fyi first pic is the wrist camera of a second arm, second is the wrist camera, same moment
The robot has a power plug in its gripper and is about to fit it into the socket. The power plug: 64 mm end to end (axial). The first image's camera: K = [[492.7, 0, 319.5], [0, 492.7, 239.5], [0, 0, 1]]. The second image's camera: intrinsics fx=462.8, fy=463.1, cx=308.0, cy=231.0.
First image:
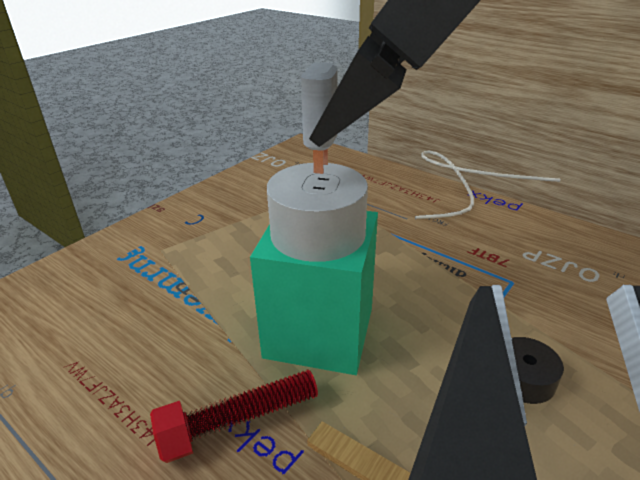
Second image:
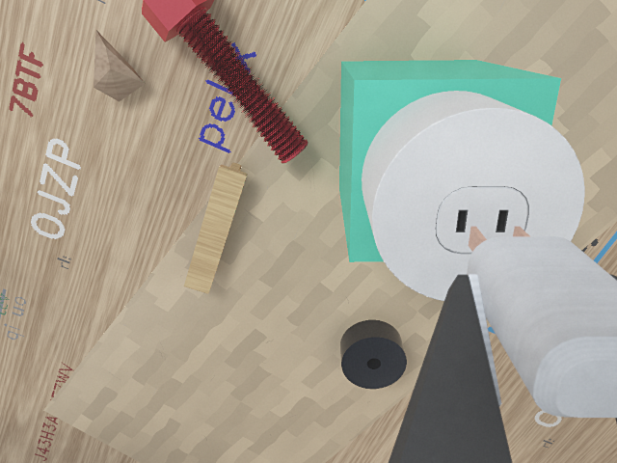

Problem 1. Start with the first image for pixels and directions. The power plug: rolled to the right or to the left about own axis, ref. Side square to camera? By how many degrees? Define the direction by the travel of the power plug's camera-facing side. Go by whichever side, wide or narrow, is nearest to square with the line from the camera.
14° left
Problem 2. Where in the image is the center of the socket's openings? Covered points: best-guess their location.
(321, 183)
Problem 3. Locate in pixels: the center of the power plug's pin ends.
(321, 168)
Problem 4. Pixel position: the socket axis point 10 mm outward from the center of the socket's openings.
(321, 169)
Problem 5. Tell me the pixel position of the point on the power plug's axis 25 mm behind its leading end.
(320, 132)
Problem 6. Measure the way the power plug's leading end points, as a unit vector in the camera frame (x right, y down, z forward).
[0.01, 0.82, 0.57]
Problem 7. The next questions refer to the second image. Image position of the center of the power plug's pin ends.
(493, 235)
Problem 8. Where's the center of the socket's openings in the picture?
(481, 221)
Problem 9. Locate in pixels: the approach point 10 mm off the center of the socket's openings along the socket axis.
(492, 234)
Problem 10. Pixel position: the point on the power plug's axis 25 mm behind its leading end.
(528, 277)
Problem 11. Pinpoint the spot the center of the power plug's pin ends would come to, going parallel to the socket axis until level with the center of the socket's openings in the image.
(481, 221)
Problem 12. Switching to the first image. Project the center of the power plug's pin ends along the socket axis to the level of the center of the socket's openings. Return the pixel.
(321, 183)
